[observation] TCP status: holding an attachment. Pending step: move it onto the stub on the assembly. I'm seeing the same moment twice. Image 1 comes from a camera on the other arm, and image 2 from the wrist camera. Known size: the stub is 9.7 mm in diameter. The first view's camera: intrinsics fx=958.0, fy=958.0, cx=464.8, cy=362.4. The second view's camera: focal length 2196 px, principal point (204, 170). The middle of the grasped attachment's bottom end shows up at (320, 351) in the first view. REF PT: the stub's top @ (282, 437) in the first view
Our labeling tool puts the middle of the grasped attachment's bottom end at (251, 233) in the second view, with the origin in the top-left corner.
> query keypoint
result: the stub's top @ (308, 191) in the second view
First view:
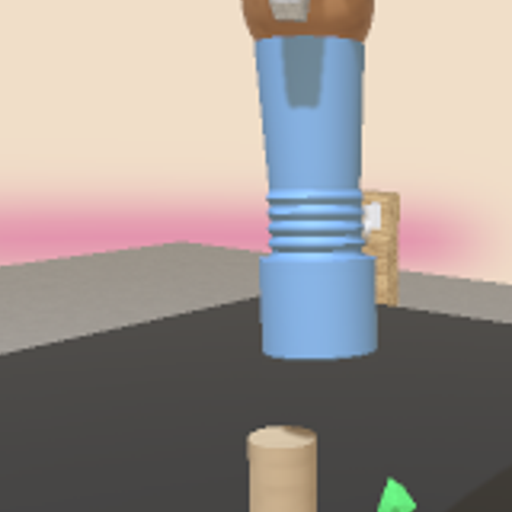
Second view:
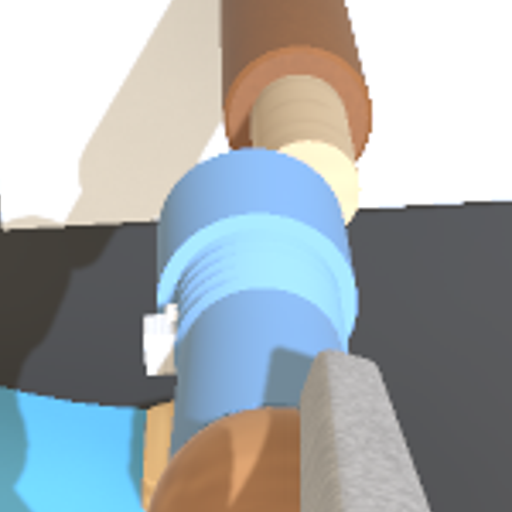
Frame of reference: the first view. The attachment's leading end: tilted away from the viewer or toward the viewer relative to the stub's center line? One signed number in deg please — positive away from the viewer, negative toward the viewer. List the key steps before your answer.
If it were straight, the attachment would be seen about 76° from end-on
It's seen about 81° from end-on
Its rear end leans 81 - 76 = 5° away from the viewer, so its leading end points toward the viewer
=> -5
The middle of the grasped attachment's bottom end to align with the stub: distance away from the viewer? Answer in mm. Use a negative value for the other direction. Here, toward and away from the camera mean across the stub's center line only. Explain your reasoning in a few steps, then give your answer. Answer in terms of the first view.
The first view: leading end at (320, 351), stub at (282, 437)
The second view: leading end at (251, 233), stub at (308, 191)
Let g be the gap along the axis, d the offset away from the first view's camera, and s the offset to the right in the first view
s ≈ 5.5 mm
In the first view it looks 12.1 mm out along the axis: 0.94 g + 0.33 d - 0.01 s = 12.1
In the second view it looks 2.9 mm out along the axis: 0.32 g + 0.9 d - 0.28 s = 2.9
Solving: g = 12.8 mm, d = 0.4 mm
=> -0.4
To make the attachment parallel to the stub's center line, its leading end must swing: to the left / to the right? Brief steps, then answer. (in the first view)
Leading end at (320, 351)
30 mm back along its center line: (313, 135)
If it were straight, that would be at (320, 135)
The difference has a component of 7.0 px to the left
At about 7.44 px/mm, that's 7.0 / 7.44 = 0.9 mm
Its rear end leans asin(0.9 / 30) = 2° that way, so its leading end points to the right
=> left
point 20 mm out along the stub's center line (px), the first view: (280, 301)
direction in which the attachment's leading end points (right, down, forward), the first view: [0.01, 0.99, 0.17]
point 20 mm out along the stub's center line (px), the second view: (319, 268)
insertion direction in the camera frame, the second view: [0.00, -0.31, 0.95]
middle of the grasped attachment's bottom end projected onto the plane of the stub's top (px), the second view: (248, 186)
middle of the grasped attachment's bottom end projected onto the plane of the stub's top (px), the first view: (321, 435)
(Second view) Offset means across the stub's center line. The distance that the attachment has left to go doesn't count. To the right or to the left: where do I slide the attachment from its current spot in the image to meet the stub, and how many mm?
To the right, 5.4 mm
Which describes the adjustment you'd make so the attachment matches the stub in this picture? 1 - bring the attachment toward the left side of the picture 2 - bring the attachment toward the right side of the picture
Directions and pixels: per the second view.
2
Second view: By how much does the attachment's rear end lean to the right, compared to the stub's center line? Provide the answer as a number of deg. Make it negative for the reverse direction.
0
